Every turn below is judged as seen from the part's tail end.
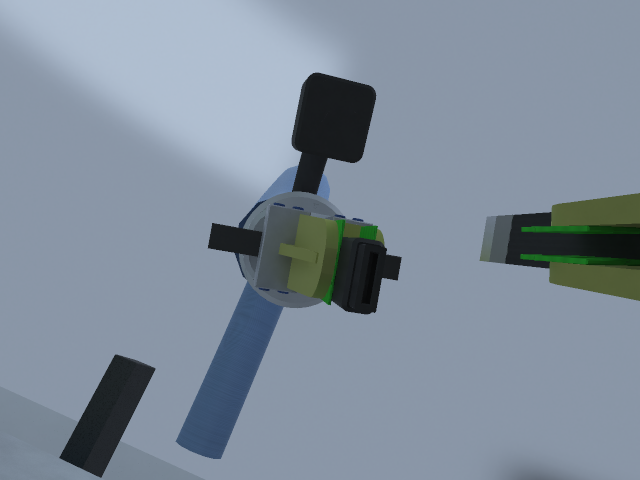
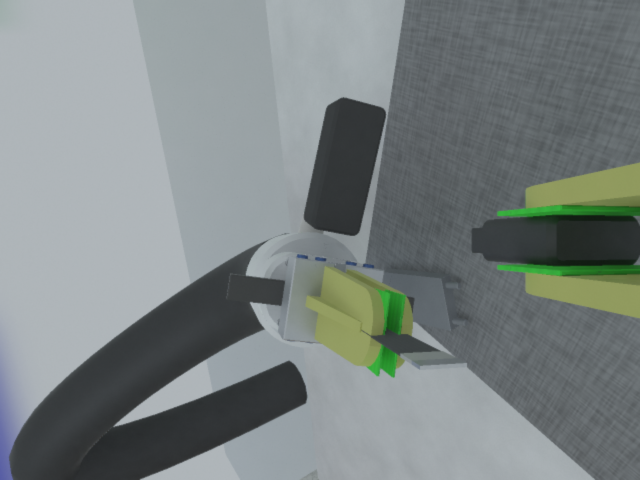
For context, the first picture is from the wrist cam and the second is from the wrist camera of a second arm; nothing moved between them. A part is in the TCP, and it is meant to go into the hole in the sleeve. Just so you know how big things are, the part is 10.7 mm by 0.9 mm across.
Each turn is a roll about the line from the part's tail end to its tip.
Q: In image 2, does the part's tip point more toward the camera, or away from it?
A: toward
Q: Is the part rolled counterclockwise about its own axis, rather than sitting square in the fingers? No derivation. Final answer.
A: no
